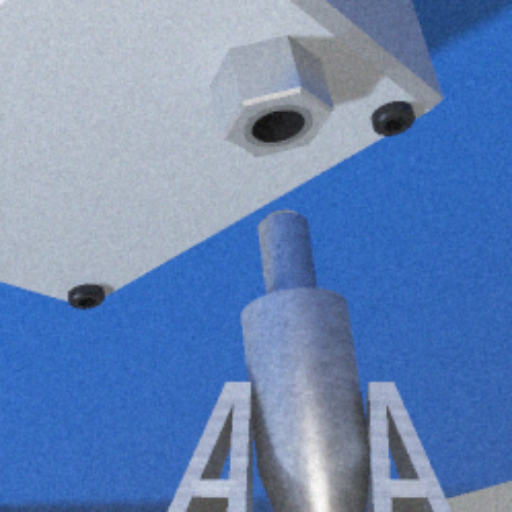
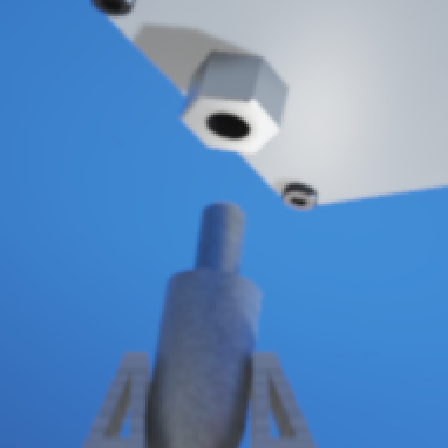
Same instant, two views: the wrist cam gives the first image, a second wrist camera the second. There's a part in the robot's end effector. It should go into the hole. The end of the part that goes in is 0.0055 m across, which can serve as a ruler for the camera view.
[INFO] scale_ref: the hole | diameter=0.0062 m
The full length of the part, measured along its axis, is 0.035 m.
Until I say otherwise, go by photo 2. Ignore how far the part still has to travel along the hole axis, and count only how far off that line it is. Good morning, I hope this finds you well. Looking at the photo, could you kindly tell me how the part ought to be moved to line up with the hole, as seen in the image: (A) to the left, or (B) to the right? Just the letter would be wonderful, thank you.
A

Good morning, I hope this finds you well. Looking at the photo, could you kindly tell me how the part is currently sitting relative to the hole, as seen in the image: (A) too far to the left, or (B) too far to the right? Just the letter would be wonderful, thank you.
B

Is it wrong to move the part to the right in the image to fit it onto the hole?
Yes

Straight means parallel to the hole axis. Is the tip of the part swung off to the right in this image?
No.

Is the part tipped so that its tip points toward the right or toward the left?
Its tip points toward the left.
